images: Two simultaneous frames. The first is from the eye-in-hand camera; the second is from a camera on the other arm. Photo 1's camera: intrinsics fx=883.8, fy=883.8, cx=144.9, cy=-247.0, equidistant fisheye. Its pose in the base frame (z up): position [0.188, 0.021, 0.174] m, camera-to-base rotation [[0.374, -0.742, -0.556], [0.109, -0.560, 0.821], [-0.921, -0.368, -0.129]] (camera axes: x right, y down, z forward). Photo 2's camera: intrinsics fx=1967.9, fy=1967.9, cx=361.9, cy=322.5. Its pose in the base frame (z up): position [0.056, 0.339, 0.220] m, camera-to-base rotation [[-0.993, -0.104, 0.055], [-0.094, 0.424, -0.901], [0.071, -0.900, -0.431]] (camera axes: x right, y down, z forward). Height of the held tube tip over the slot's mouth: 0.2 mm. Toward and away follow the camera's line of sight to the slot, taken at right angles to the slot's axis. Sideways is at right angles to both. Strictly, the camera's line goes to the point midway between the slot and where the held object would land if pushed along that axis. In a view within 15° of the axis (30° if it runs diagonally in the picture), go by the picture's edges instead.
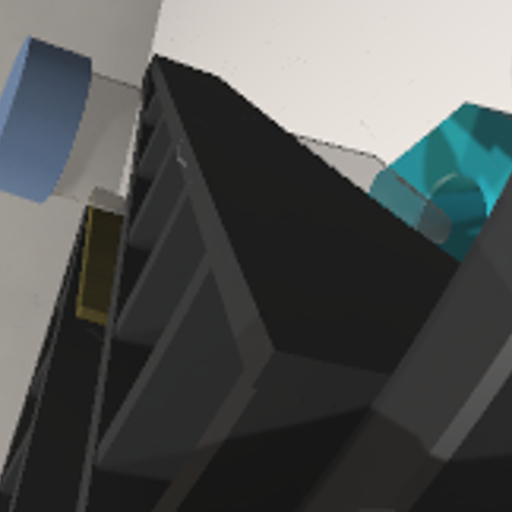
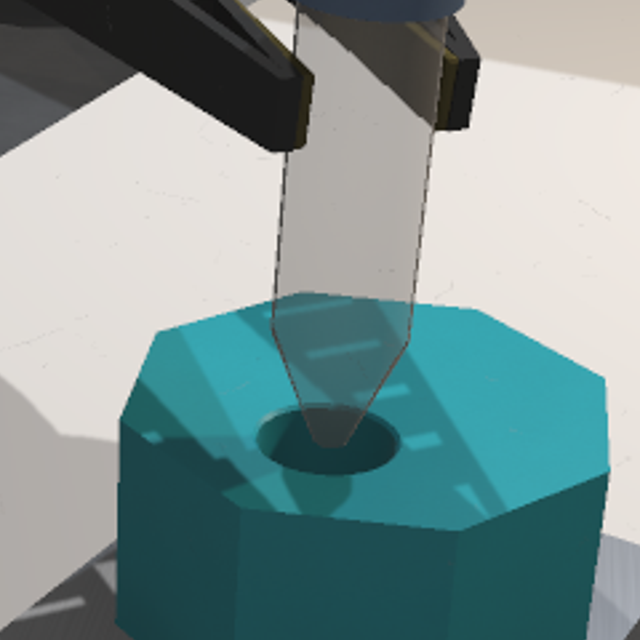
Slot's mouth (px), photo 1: x=446, y=232
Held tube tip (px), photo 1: x=443, y=229
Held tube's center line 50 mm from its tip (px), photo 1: x=174, y=164
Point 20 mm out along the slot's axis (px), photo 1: x=348, y=213
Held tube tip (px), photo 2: x=329, y=439
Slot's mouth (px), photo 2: x=326, y=437
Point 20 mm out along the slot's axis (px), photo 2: x=335, y=314
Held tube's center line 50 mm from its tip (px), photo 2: x=361, y=120
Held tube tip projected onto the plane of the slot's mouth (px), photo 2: x=329, y=441
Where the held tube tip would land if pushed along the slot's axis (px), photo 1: x=444, y=229
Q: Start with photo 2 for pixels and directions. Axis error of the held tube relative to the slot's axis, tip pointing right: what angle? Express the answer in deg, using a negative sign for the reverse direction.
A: -1.3
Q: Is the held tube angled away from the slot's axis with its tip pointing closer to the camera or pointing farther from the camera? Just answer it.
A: Farther
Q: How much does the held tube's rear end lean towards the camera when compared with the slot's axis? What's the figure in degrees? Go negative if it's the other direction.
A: 1.7
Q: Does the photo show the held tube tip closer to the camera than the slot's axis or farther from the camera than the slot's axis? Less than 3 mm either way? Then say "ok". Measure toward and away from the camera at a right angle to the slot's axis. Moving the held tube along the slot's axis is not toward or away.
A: ok
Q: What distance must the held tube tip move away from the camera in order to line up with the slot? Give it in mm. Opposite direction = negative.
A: 1
